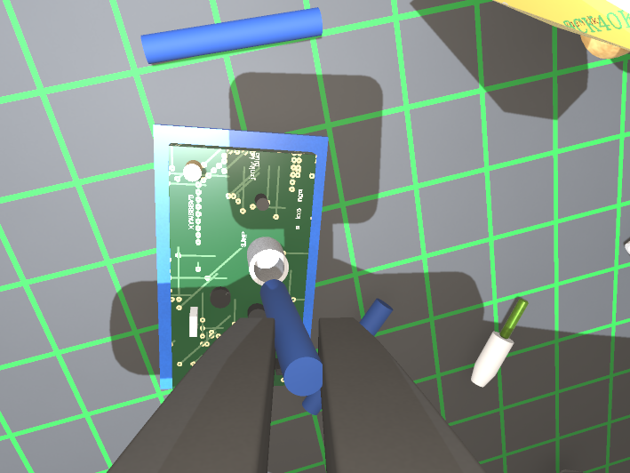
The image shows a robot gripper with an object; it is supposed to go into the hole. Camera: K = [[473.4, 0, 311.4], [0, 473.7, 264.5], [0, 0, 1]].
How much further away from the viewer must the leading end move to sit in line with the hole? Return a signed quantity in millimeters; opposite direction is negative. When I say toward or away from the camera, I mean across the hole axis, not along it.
-3.8
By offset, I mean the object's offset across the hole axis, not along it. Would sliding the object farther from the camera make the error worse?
Yes
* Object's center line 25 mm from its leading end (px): (284, 322)
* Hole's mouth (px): (269, 268)
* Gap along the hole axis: 9.9 mm
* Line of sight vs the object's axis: 18°
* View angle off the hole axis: 21°
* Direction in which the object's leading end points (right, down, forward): [-0.19, -0.24, 0.95]
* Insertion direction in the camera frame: [-0.18, -0.34, 0.92]
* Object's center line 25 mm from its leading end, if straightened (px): (284, 332)
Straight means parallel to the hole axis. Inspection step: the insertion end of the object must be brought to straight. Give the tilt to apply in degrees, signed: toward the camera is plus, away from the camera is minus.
6°
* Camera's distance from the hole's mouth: 14.7 cm
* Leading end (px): (273, 292)
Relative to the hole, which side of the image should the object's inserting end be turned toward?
Right
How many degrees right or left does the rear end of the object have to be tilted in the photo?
2° left.
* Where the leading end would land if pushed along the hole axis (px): (270, 279)
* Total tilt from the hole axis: 6°
